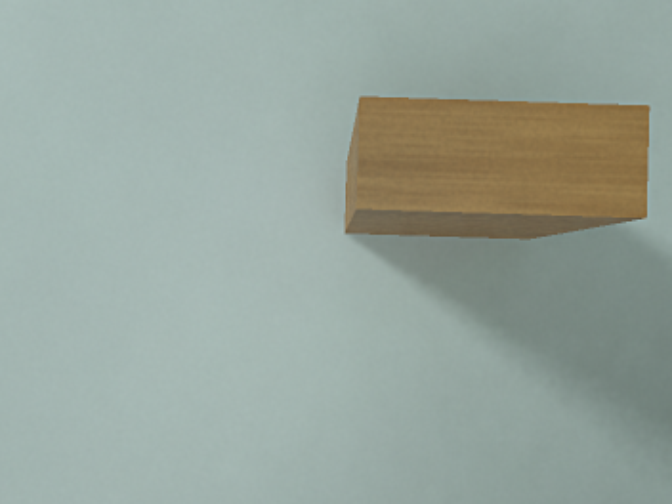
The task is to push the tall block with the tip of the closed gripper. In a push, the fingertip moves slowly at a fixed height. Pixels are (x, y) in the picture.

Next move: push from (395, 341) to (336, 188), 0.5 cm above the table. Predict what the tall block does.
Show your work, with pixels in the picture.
In the picture, it goes mostly up.
The center of mass is at (463, 183). Projected to the push's height, it's at (439, 199).
The push's line passes left of the center of mass.
Pushing up, left of the center of mass, turns it clockwise.
Answer: It slides, and turns clockwise by about 25° (seen from above).
